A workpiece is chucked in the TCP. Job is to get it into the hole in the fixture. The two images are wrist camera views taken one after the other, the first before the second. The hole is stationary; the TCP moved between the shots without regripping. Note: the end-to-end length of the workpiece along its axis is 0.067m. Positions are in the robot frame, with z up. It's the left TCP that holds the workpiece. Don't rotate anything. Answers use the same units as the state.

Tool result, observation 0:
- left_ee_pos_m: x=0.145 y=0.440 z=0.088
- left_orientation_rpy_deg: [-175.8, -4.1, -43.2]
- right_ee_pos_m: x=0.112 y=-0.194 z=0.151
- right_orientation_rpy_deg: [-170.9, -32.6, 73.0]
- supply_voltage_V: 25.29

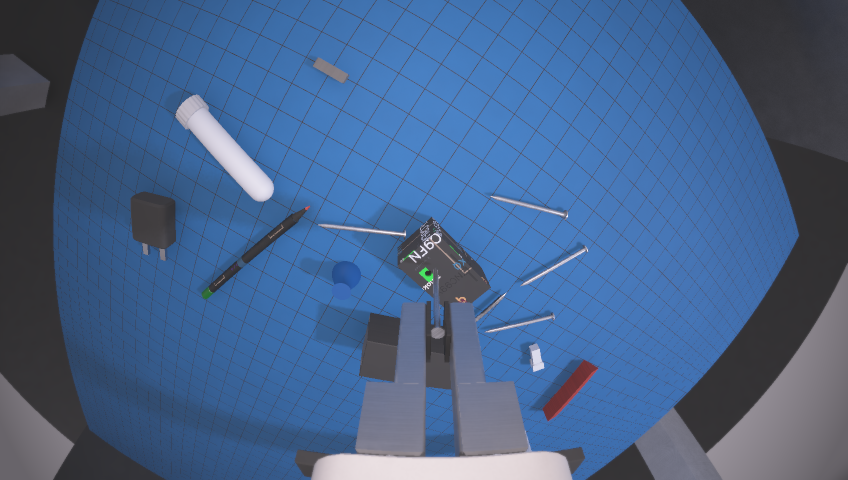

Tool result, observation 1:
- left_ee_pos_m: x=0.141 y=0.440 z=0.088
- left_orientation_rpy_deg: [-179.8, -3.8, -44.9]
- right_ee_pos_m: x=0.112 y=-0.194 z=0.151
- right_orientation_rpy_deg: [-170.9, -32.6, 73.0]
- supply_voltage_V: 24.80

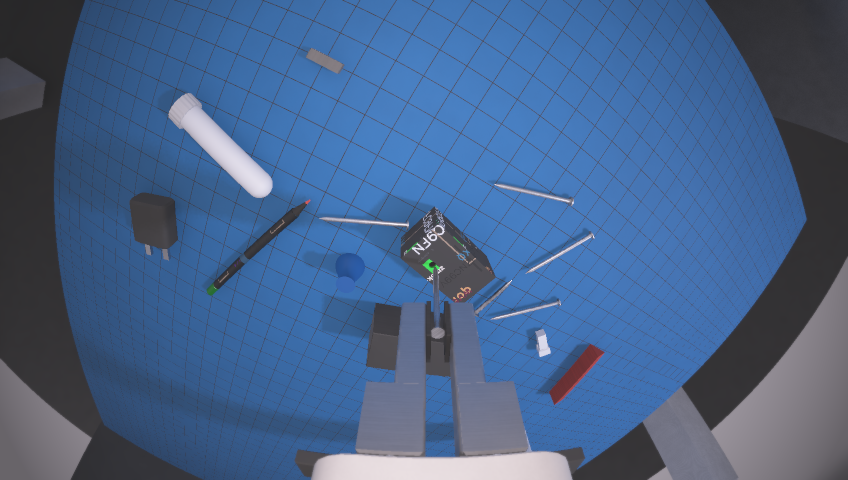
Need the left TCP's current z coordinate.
0.088

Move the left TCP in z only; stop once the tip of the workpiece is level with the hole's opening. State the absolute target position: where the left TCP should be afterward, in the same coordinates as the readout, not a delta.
x=0.141 y=0.440 z=0.085
